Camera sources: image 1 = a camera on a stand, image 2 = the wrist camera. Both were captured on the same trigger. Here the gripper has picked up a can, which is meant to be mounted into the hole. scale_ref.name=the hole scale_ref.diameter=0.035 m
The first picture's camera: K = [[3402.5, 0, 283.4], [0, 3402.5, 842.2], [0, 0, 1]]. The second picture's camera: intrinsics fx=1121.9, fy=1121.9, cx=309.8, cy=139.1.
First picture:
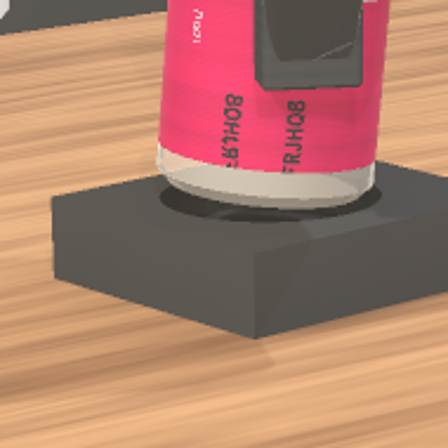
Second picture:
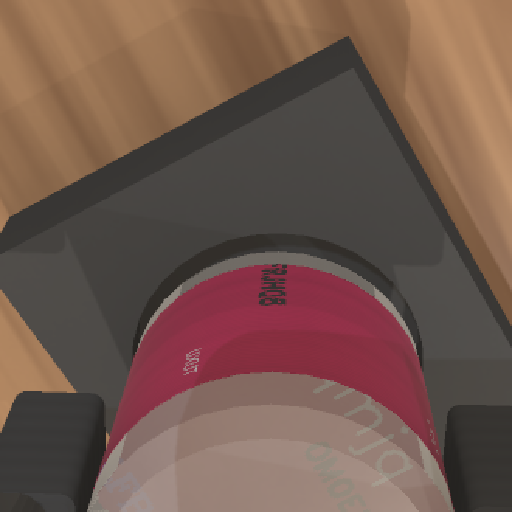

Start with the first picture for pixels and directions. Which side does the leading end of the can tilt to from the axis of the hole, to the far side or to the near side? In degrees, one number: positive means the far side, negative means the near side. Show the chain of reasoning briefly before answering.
Leading end at [264, 185]
10 mm back along its center line: [269, 122]
If it were straight, that would be at [263, 122]
The difference has a component of 0.2 px to the far side
At about 1.39 px/mm, that's 0.2 / 1.39 = 0.1 mm
Its tail end leans asin(0.1 / 10) = 1° that way, so its leading end points to the near side
Final answer: -1
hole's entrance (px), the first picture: [270, 195]
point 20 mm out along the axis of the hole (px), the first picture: [269, 67]
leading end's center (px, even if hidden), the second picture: [277, 379]
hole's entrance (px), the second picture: [277, 364]
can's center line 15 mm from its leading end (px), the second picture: [275, 445]
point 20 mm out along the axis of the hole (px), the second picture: [274, 469]
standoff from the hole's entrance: 1.6 mm
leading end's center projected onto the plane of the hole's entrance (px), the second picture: [277, 371]
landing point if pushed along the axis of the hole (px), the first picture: [264, 195]
